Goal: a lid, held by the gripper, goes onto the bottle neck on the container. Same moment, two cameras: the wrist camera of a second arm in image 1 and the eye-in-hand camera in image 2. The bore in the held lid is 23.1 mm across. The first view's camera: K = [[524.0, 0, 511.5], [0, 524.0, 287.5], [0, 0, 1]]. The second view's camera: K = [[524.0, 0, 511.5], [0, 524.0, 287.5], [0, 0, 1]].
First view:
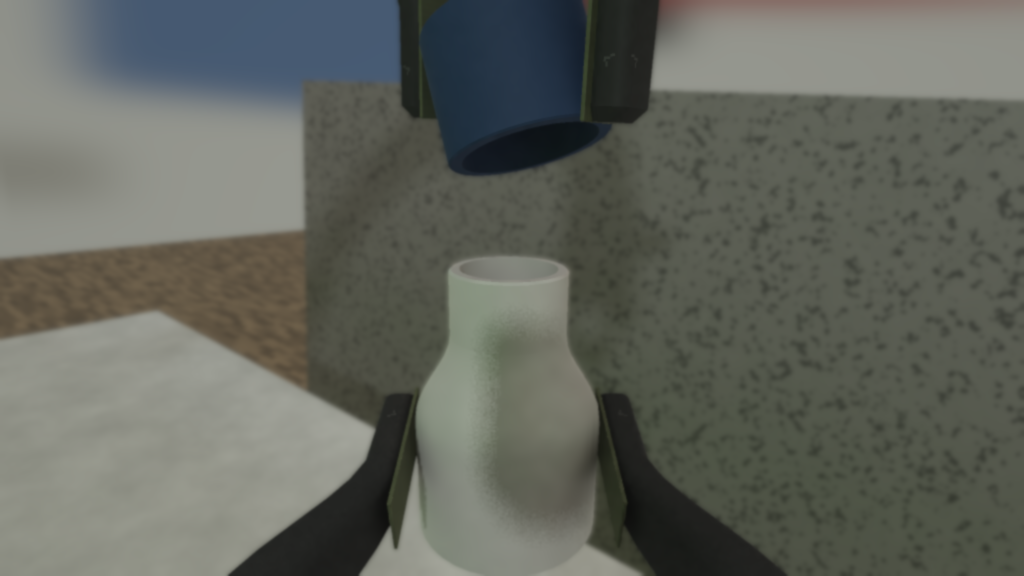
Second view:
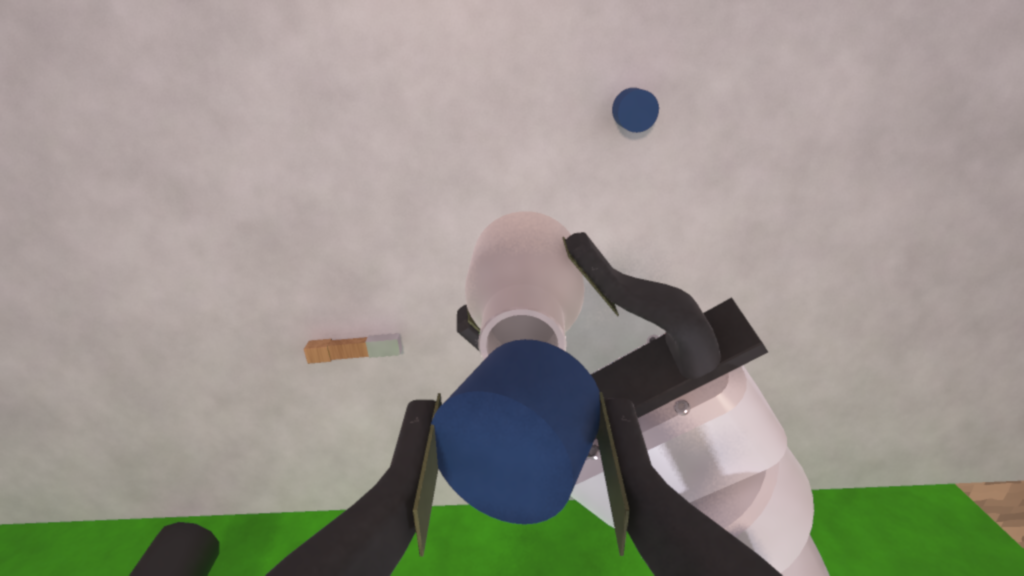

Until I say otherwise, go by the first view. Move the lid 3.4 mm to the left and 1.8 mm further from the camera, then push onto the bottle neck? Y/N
No. Swing the lid's back end 14° to the right and 16° nearer to the camera, pivoting on its leading end. Then make that move, and guide it straight on.
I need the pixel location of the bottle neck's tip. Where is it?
(508, 267)
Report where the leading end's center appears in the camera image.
(530, 149)
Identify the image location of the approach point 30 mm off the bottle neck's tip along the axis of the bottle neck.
(510, 88)
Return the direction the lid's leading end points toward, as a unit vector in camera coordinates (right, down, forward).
[0.23, 0.97, -0.01]
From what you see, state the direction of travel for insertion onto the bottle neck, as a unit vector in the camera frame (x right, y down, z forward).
[-0.01, 0.96, 0.26]
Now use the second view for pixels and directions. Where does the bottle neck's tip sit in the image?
(522, 346)
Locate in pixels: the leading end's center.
(538, 398)
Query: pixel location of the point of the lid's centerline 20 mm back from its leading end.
(498, 458)
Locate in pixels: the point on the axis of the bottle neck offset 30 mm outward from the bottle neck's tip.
(518, 432)
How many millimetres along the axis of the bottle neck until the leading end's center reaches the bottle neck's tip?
20.3 mm
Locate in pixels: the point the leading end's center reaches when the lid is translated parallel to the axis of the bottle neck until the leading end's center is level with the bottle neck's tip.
(537, 344)
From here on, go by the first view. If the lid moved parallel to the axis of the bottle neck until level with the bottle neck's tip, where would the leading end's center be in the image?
(528, 270)
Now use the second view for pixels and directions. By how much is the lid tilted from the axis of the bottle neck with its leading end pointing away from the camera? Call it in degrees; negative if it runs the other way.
5
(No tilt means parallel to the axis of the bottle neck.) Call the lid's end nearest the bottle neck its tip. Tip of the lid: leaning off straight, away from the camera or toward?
Away
